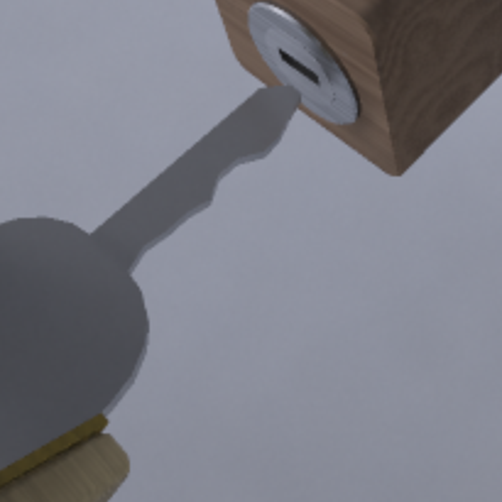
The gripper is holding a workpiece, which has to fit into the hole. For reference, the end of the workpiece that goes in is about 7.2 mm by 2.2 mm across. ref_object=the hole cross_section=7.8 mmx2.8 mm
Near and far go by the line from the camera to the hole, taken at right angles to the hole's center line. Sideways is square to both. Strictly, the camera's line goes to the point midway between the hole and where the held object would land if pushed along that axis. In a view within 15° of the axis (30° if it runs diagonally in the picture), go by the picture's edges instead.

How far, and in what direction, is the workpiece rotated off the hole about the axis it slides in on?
16 degrees clockwise
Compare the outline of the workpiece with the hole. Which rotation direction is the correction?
Counterclockwise
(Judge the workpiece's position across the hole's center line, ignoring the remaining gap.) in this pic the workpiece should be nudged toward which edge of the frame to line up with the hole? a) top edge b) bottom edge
a
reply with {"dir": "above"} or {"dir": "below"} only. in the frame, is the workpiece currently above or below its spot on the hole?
{"dir": "below"}
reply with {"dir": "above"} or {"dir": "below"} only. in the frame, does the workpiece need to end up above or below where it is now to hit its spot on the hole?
{"dir": "above"}
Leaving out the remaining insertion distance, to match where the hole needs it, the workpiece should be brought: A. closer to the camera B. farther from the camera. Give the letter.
A
